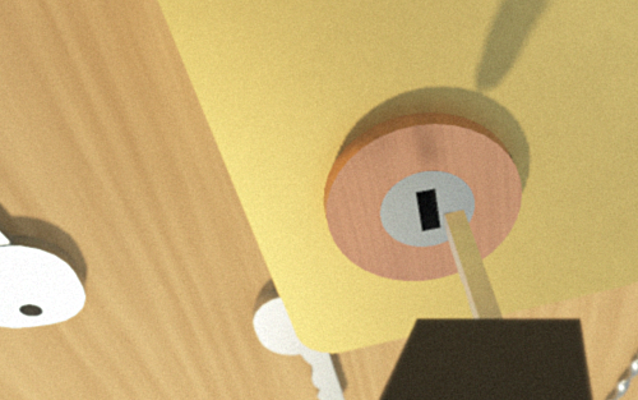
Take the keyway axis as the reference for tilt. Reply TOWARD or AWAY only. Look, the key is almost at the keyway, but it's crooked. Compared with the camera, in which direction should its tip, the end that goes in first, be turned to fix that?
TOWARD
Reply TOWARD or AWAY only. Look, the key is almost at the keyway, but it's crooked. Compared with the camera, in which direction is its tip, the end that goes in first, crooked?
AWAY
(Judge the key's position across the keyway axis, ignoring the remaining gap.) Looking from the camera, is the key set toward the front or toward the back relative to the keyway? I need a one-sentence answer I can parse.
It is set toward the front.
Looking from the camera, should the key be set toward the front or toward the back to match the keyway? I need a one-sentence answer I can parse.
It should be set toward the back.
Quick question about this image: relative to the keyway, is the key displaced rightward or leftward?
It's displaced rightward.
